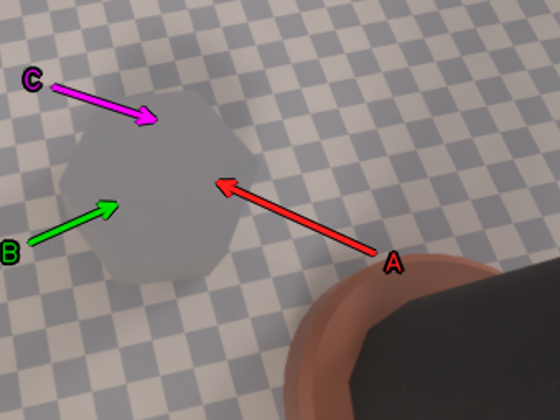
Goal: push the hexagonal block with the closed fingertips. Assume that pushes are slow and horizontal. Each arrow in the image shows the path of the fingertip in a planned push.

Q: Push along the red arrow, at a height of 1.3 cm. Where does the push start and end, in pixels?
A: From [373, 253] to [219, 183]

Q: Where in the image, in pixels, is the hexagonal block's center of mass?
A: [156, 191]

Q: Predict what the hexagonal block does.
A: It slides, and turns counterclockwise by about 15° (seen from above).
